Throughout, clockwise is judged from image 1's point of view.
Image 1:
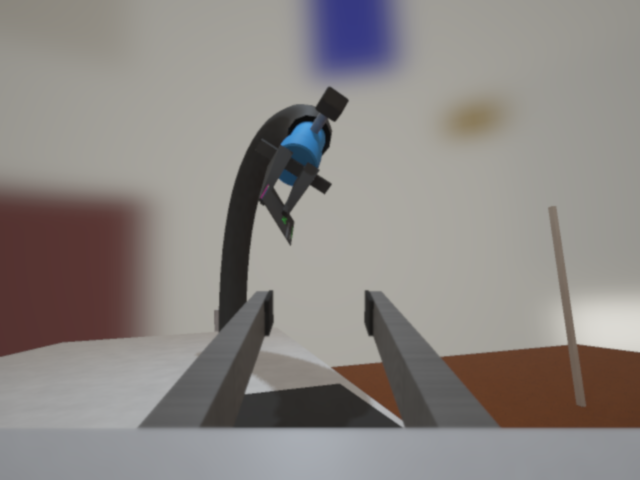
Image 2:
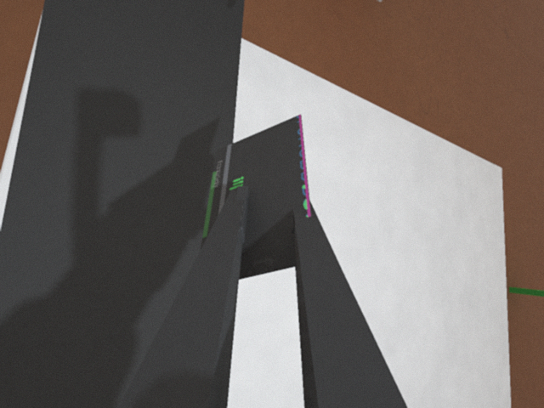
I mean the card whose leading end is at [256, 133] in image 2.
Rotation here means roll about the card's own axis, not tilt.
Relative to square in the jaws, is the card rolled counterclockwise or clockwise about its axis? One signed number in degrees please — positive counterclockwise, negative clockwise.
-27.8
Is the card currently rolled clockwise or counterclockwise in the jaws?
clockwise
